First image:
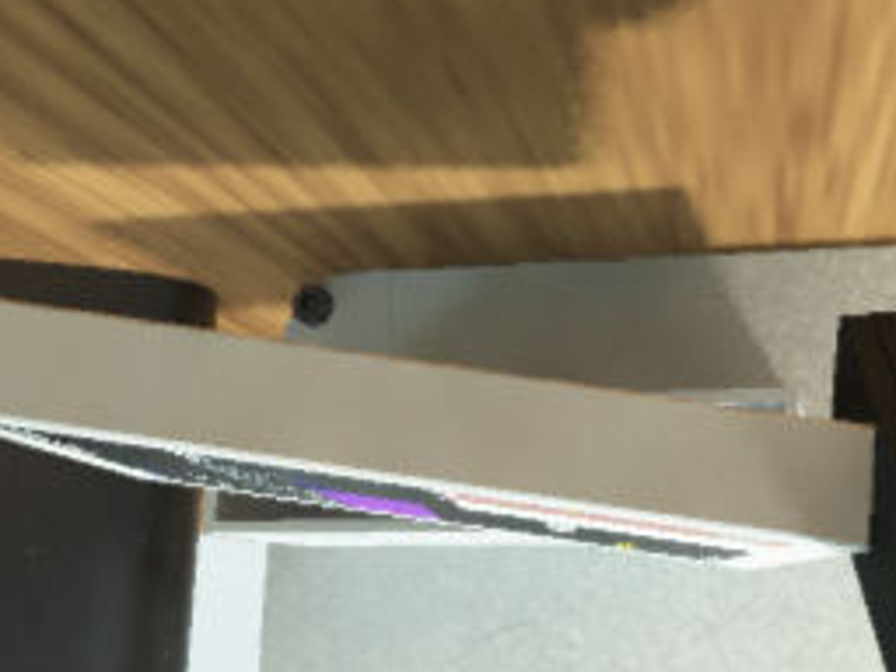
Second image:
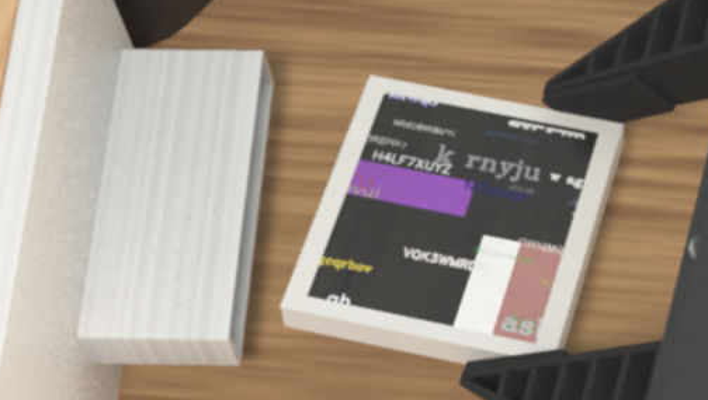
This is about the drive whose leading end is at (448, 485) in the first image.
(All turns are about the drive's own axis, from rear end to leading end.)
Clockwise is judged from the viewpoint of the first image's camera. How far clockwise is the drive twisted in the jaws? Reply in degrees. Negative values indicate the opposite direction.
8

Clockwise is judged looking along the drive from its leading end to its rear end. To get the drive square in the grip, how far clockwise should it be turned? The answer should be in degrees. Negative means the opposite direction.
8
